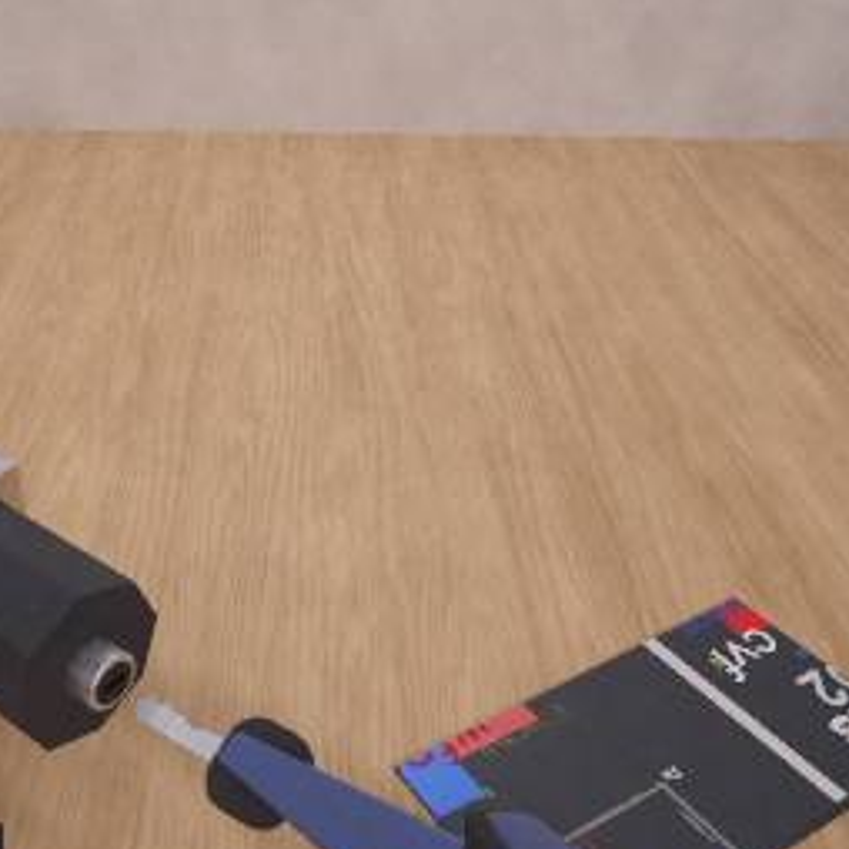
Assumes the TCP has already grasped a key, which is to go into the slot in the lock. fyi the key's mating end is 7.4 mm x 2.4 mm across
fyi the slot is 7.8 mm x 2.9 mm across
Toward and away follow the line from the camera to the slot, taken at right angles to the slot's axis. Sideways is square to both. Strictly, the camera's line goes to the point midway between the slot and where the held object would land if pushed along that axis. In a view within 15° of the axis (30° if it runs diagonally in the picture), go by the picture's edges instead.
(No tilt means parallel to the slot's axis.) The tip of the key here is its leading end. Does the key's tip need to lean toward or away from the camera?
It needs to lean toward the camera.
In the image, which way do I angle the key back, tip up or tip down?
Tip up
